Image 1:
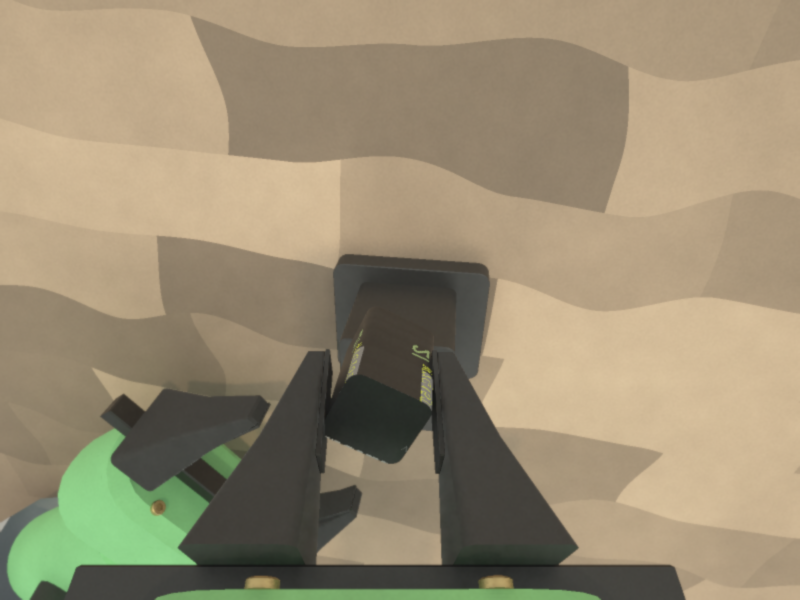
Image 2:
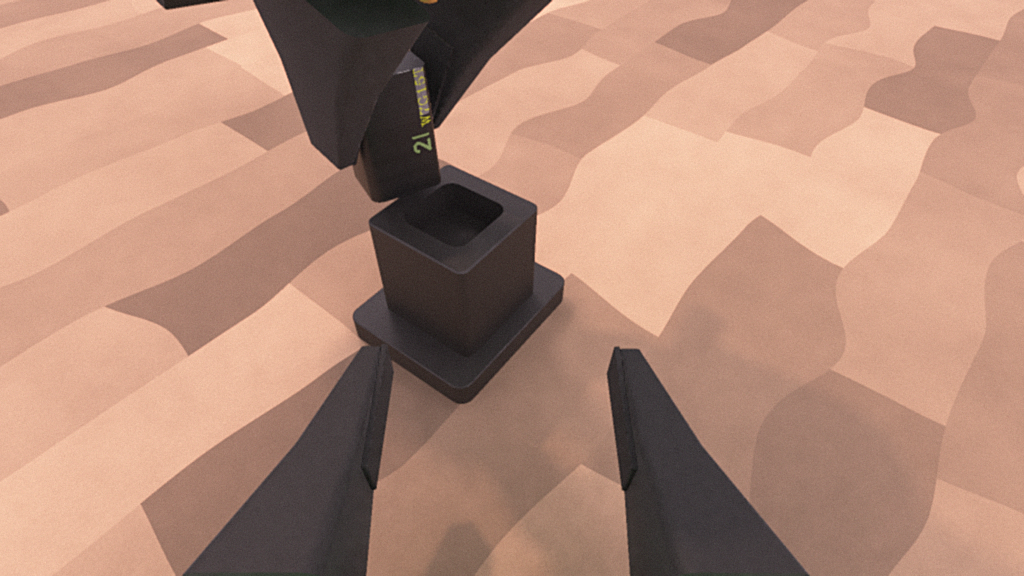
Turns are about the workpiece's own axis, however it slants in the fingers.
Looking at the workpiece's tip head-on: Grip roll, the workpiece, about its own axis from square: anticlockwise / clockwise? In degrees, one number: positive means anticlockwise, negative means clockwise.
24.5
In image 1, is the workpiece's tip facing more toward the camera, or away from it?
away
